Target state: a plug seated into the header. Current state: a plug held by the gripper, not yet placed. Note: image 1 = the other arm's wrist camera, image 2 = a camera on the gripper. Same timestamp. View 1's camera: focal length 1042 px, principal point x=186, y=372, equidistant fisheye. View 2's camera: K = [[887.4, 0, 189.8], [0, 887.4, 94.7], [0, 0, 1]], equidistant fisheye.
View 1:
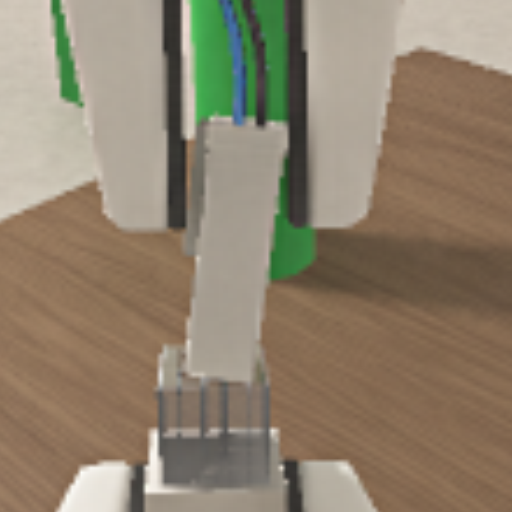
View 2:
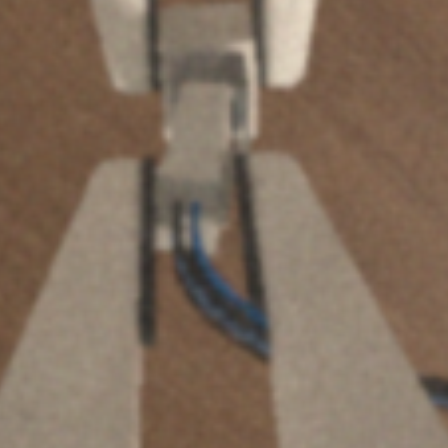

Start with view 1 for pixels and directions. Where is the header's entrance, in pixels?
x=213, y=363

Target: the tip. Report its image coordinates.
x=220, y=365

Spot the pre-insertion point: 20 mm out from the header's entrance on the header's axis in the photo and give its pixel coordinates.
x=208, y=162

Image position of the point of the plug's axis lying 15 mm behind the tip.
x=239, y=211

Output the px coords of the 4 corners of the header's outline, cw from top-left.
x=179, y=350, x=246, y=348, x=249, y=378, x=177, y=380

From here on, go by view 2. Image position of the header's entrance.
x=211, y=130

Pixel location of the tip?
x=205, y=110

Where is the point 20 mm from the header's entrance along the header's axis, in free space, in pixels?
x=219, y=219

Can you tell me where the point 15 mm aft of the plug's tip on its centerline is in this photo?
x=194, y=175

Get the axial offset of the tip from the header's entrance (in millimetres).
1.0 mm

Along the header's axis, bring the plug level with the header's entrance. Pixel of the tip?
x=205, y=107

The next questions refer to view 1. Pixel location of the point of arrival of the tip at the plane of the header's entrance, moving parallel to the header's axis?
x=221, y=375

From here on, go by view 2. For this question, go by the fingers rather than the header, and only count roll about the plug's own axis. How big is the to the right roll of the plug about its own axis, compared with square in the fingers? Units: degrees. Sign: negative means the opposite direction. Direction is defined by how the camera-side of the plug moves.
4

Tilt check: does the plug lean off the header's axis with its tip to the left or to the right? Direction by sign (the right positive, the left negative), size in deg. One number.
8

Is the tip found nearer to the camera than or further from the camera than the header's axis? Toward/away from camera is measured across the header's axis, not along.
nearer

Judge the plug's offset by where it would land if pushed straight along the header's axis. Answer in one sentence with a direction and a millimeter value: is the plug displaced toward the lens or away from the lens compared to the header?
It is displaced 3.7 mm toward the lens.
